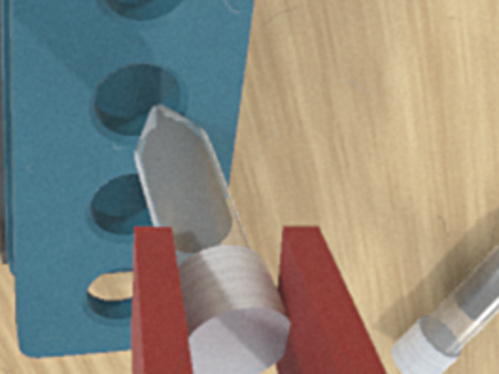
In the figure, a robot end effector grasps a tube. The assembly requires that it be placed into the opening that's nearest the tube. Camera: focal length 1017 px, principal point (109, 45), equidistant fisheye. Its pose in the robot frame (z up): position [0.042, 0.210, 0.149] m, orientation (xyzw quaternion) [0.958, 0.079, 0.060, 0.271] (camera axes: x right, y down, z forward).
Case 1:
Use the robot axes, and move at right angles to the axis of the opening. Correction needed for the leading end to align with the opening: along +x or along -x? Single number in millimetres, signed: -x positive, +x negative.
3

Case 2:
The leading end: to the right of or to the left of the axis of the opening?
Right

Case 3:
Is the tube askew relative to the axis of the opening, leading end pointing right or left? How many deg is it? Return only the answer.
0 degrees

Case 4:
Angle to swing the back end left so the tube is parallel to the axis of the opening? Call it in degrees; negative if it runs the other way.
0

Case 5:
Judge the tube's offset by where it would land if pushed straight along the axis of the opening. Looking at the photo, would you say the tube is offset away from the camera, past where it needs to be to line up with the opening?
Yes

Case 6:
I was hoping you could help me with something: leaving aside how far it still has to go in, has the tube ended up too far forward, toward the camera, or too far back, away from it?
back

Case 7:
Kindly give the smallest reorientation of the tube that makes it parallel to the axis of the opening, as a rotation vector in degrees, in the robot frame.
[0, 0, 0]

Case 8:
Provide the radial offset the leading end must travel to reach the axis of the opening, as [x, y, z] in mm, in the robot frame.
[-3.4, -0.1, 0.3]

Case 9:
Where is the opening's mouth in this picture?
(139, 104)

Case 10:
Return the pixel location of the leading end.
(159, 112)

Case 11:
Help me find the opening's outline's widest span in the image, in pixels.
88 px

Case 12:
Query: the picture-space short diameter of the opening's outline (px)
70 px

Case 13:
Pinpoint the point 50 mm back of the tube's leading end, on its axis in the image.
(225, 307)

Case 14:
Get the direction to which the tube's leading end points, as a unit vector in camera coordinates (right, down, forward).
[-0.16, -0.53, 0.84]

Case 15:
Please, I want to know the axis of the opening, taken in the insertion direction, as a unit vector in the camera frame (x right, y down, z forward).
[-0.16, -0.53, 0.84]

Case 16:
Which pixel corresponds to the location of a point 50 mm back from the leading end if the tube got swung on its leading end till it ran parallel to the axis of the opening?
(225, 307)

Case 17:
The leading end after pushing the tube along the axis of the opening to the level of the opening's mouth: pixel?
(157, 105)
